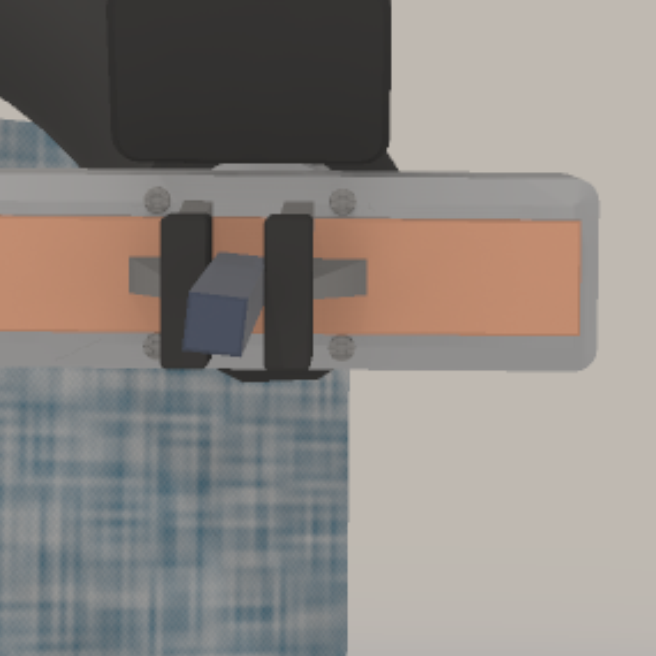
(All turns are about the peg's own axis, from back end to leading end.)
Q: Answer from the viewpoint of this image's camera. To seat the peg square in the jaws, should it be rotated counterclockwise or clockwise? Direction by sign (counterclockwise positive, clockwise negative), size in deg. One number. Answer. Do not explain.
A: +6
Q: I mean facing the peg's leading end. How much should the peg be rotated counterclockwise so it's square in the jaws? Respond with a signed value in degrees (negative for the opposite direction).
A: +6
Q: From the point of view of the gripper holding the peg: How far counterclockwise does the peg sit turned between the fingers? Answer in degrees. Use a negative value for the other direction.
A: +6
